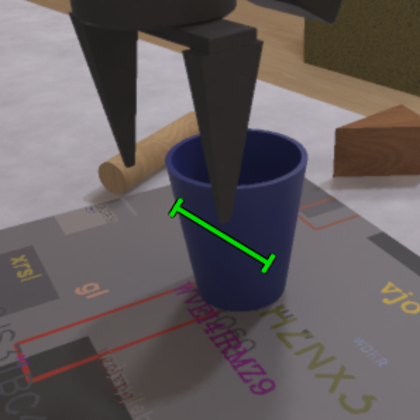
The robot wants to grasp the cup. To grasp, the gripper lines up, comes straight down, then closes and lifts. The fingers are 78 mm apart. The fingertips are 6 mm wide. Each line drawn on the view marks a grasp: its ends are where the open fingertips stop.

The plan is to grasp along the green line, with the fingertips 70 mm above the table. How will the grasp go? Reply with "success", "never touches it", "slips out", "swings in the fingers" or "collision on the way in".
collision on the way in
